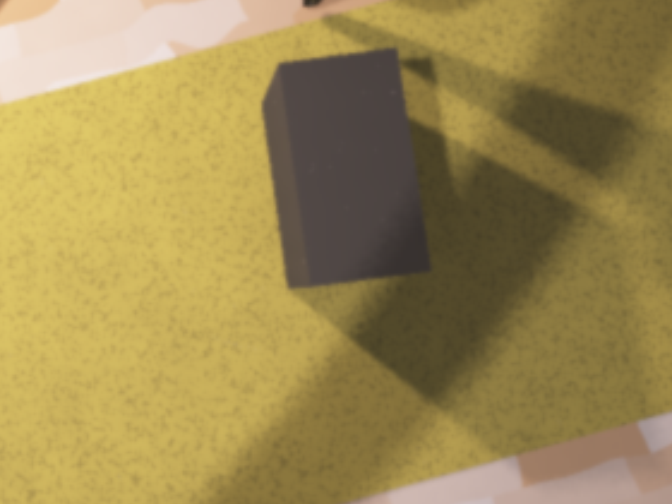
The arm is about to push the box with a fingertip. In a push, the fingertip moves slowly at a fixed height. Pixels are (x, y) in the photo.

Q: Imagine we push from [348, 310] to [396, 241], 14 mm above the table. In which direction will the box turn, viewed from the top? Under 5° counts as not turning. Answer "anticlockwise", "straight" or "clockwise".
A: anticlockwise
